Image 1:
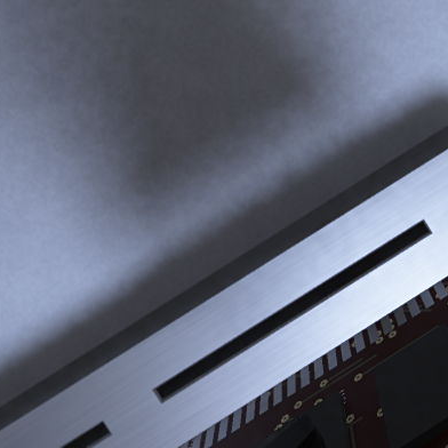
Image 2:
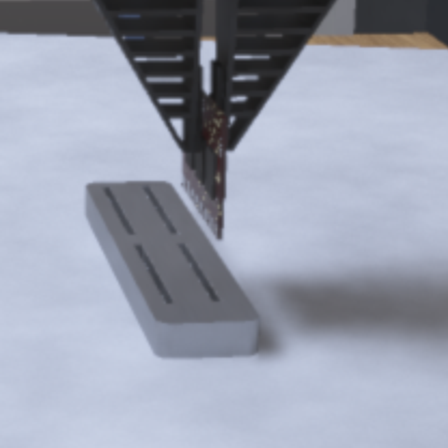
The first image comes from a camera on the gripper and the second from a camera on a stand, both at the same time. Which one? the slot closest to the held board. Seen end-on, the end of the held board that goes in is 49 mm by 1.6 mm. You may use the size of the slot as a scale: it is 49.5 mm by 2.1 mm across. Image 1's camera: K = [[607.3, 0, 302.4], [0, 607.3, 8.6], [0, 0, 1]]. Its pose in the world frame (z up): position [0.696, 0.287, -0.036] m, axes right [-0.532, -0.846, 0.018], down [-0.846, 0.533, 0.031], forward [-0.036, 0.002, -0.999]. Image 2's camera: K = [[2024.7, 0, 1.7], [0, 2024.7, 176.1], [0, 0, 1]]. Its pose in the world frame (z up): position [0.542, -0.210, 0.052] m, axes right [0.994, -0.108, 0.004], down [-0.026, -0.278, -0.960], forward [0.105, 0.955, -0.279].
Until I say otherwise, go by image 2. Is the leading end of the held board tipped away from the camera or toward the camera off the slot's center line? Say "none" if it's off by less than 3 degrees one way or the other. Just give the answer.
none

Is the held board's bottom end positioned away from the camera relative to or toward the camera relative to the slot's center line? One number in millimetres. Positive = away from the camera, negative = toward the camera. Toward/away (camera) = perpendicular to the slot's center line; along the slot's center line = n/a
0
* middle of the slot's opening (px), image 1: (292, 311)
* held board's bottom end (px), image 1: (291, 381)
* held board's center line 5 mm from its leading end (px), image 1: (291, 408)
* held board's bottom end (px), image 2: (201, 212)
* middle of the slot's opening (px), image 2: (198, 271)
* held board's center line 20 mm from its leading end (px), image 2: (203, 142)
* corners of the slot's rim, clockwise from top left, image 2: (178, 243), (185, 243), (221, 300), (213, 301)
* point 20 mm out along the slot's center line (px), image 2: (201, 202)
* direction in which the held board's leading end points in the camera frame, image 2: [-0.01, 0.96, 0.29]
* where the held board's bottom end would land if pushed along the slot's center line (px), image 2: (199, 271)
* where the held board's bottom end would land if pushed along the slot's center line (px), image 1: (291, 310)

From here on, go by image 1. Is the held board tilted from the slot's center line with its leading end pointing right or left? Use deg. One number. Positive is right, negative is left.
-1

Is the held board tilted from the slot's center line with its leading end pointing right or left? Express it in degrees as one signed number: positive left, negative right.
+1
